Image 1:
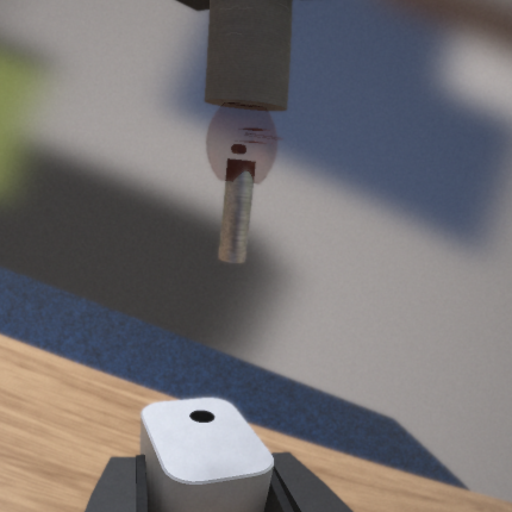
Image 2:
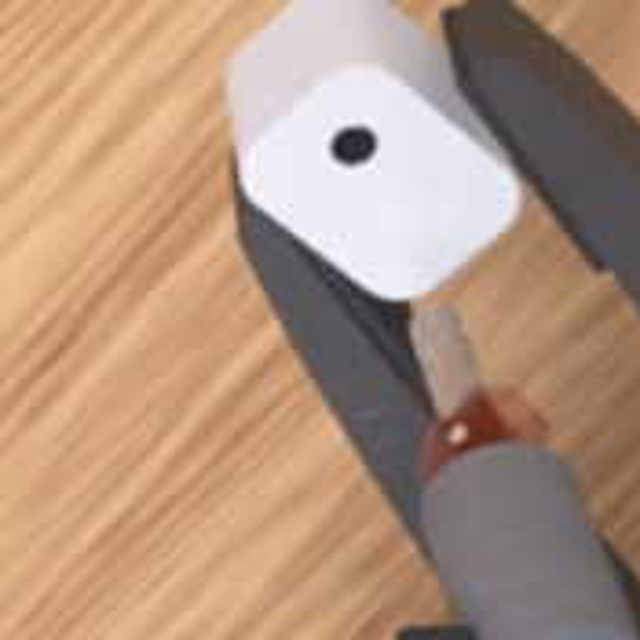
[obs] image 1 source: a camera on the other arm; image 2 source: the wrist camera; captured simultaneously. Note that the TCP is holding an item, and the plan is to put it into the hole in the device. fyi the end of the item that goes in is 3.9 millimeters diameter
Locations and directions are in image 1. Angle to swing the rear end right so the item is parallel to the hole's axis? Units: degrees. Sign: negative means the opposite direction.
-3
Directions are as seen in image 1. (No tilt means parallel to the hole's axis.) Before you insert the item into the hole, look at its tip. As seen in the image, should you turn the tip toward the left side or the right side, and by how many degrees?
The right side, 3 degrees
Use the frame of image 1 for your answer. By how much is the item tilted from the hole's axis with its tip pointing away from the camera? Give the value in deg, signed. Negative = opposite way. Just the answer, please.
+1
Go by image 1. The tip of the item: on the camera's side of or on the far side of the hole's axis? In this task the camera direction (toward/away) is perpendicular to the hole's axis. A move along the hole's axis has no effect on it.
camera's side
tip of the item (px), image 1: (231, 259)
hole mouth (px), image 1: (202, 416)
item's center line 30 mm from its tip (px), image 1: (249, 45)
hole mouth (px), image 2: (353, 145)
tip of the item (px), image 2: (434, 324)
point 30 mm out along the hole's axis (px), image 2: (405, 356)
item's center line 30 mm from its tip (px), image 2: (527, 583)
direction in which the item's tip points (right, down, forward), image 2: [-0.05, -0.66, 0.75]
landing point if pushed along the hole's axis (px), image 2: (387, 145)
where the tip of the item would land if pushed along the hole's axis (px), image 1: (217, 421)
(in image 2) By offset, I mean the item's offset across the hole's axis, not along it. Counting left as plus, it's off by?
-2.7 mm
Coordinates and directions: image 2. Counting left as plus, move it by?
2.7 mm
